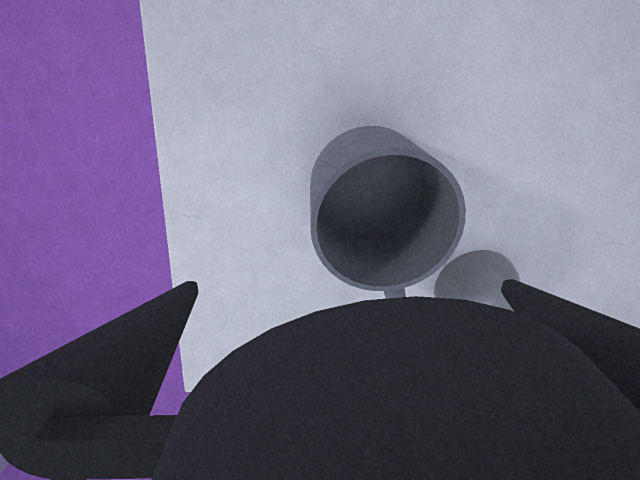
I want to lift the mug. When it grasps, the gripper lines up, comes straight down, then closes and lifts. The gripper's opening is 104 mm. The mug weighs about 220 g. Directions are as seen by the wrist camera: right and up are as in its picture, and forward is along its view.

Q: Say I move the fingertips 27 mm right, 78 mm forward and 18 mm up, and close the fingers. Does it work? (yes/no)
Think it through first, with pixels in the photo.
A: Open fingertips: (294, 235) and (478, 235)
Their height above the table: 79 mm
Way in: clear.
Between the pads: nothing. They close 2 mm short of it.
Answer: no

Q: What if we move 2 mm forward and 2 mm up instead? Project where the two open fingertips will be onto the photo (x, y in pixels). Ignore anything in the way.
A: (200, 279) and (499, 278)

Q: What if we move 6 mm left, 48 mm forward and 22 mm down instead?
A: (219, 319) and (437, 317)

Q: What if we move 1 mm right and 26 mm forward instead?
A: (221, 278) and (470, 277)

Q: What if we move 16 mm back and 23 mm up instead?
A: (178, 217) and (529, 217)
